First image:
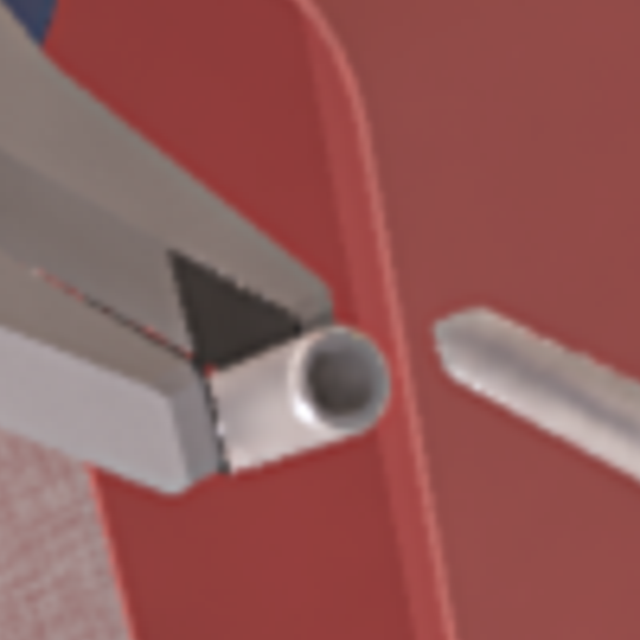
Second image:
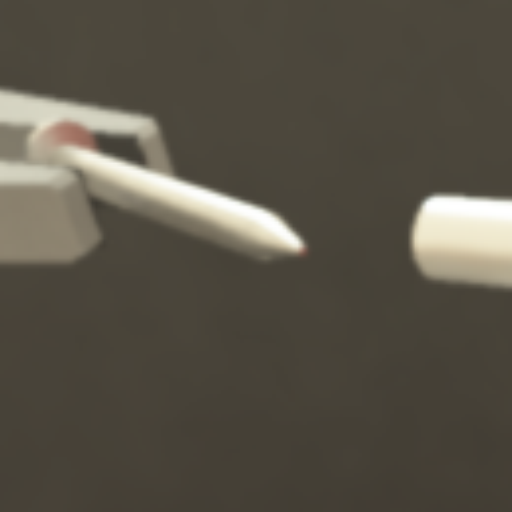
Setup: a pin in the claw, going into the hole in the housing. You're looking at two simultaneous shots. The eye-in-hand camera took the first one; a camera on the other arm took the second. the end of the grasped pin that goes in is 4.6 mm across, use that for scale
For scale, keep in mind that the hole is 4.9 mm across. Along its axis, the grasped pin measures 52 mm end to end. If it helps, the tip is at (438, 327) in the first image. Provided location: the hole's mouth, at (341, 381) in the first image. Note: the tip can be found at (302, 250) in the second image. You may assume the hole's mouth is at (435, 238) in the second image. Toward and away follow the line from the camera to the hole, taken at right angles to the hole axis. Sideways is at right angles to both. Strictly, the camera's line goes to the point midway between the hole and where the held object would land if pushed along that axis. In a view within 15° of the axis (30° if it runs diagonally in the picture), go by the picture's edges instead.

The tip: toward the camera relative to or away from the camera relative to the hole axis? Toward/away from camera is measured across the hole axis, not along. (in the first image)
Away
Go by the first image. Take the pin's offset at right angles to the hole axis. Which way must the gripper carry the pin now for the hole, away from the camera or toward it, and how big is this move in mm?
Toward the camera, 2 mm.
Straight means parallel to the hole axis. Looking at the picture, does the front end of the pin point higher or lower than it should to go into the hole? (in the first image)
higher
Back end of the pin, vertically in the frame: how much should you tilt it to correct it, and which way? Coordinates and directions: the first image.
16°, up
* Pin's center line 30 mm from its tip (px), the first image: (622, 422)
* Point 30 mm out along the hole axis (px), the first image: (500, 323)
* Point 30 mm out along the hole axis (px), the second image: (197, 217)
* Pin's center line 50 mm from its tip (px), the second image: (68, 166)
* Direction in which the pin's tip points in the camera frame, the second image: [0.63, 0.32, -0.71]
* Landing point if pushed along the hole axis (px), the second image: (428, 262)
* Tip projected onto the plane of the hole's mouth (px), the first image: (362, 356)
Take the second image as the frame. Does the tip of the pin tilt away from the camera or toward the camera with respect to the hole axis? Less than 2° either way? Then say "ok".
Toward
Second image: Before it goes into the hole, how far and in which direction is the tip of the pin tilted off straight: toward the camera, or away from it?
15° toward the camera
